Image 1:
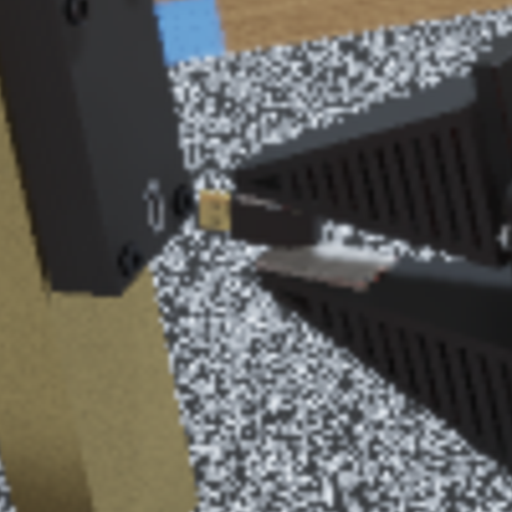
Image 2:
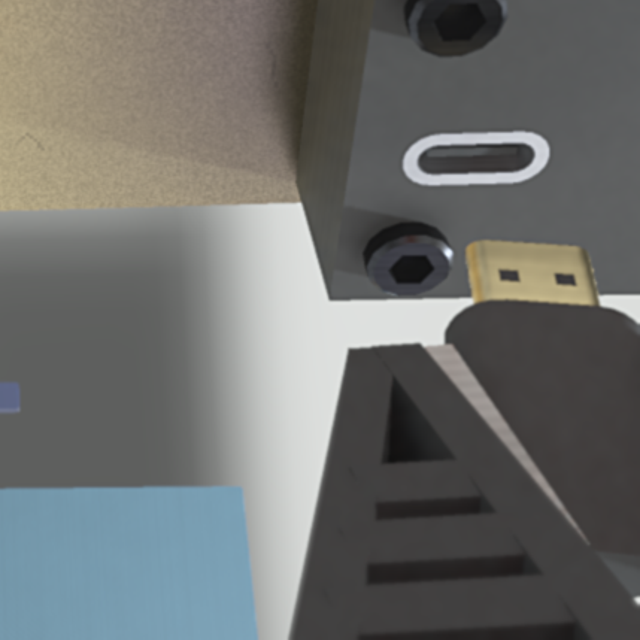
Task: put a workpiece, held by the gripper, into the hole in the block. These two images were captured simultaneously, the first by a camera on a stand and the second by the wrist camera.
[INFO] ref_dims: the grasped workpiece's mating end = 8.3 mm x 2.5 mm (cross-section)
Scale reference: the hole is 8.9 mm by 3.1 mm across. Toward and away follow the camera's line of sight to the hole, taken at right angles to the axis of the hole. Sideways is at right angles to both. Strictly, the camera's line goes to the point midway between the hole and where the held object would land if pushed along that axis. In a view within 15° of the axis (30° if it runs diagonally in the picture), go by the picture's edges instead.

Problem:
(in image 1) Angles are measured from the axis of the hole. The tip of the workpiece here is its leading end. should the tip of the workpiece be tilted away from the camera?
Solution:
yes

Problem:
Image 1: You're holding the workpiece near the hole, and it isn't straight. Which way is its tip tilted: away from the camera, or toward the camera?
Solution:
toward

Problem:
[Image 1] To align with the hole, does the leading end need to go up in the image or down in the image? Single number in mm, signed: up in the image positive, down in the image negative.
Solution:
-0.5

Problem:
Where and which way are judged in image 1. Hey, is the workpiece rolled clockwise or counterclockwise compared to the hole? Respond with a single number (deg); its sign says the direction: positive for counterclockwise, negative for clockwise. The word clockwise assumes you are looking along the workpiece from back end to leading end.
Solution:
0

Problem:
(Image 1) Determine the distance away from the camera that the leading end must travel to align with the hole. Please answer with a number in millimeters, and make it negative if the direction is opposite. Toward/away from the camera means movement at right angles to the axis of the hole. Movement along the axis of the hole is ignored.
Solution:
0.4
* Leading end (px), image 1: (200, 208)
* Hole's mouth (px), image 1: (155, 207)
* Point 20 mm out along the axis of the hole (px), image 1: (244, 213)
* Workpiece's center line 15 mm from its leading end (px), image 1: (272, 217)
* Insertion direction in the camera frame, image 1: [-0.92, -0.07, 0.39]
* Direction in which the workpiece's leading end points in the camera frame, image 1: [-0.97, -0.12, 0.23]
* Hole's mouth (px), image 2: (475, 158)
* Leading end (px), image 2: (526, 251)
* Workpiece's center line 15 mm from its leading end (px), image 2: (561, 433)
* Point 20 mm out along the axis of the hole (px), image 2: (561, 353)
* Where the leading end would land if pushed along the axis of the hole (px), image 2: (483, 157)
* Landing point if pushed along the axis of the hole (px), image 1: (154, 204)

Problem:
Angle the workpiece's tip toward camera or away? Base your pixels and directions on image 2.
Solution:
away

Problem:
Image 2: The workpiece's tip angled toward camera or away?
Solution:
toward
